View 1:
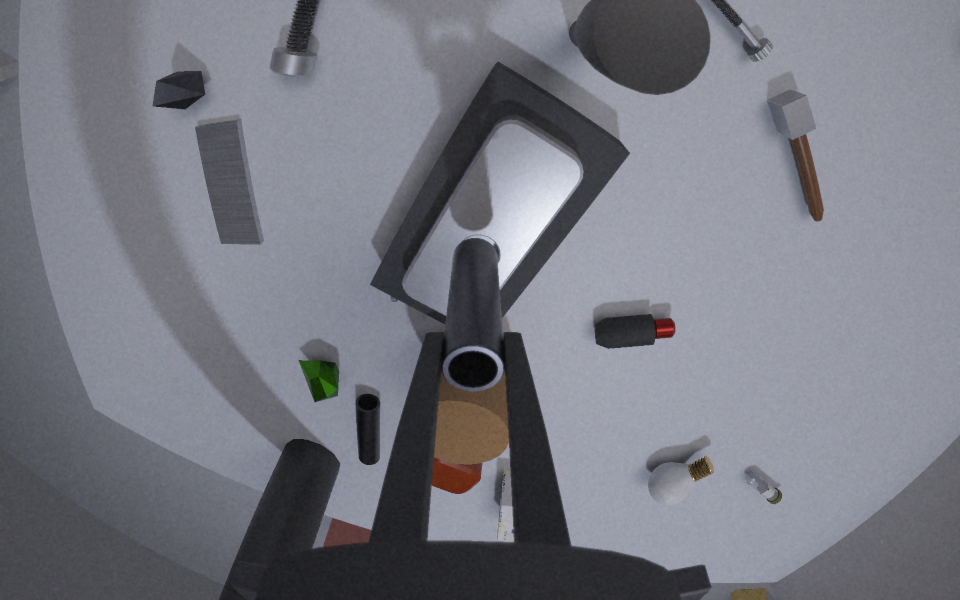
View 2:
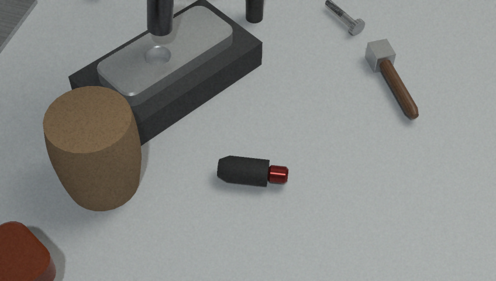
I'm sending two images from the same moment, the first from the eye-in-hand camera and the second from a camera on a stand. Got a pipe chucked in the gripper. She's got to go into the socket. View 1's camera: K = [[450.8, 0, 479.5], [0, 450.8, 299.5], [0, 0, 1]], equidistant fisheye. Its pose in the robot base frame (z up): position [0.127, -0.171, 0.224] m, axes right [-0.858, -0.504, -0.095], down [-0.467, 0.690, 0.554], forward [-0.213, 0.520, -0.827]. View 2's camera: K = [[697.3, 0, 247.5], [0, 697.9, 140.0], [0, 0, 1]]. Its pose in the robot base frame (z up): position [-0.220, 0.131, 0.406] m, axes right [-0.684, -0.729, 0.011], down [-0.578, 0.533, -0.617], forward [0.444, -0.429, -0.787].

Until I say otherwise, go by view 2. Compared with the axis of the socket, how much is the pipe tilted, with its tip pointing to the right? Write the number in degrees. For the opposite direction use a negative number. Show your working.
Tip at (159, 27)
20 mm back along its center line: (160, 6)
If it were straight, that would be at (157, 5)
The difference has a component of 2.7 px to the right
At about 1.43 px/mm, that's 2.7 / 1.43 = 1.9 mm
Its back end leans asin(1.9 / 20) = 5° that way, so its tip points to the left
Answer: -5
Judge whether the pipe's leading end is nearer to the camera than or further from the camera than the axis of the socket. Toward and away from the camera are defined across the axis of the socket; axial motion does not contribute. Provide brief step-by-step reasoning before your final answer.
View 2: tip at (159, 27), socket at (157, 55)
View 1: tip at (475, 258), socket at (478, 254)
Let g be the gap along the axis, d the offset away from view 2's camera, and s the offset to the right in view 2
s ≈ 4.3 mm
In view 2 it looks 20.2 mm out along the axis: 0.71 g + 0.7 d = 20.2
In view 1 it looks 1.9 mm out along the axis: 0.48 g - 0.71 d - 0.52 s = 1.9
Solving: g = 20.5 mm, d = 8.0 mm
Answer: further
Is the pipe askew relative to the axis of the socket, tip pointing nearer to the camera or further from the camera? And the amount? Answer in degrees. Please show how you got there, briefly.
If it were straight, the pipe would be seen about 48° from end-on
It's seen about 46° from end-on
Its back end leans 48 - 46 = 2° nearer to the camera, so its tip points further from the camera
Answer: further, 2°
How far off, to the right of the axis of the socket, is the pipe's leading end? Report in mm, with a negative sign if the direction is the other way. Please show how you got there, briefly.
Tip at (159, 27), socket at (157, 55)
Gap along the axis ≈ 20.5 mm
Pushed straight in, it lands at (162, 47)
Its miss has a component of 5.8 px to the right
Scale that way ≈ 1.35 px/mm
Offset = 5.8 / 1.35 = 4.3 mm
Answer: 4.3
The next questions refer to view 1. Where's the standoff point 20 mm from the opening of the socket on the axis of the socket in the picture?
(474, 275)
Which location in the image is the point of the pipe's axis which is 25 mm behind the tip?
(474, 289)
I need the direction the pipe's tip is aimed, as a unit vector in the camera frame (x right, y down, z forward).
[0.00, -0.54, 0.84]
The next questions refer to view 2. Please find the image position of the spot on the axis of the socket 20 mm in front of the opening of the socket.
(154, 35)
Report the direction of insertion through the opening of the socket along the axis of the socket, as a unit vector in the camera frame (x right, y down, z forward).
[-0.01, 0.62, 0.79]
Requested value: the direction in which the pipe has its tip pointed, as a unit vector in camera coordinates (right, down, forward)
[-0.11, 0.61, 0.79]
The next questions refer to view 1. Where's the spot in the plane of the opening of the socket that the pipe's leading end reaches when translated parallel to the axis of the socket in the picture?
(479, 236)
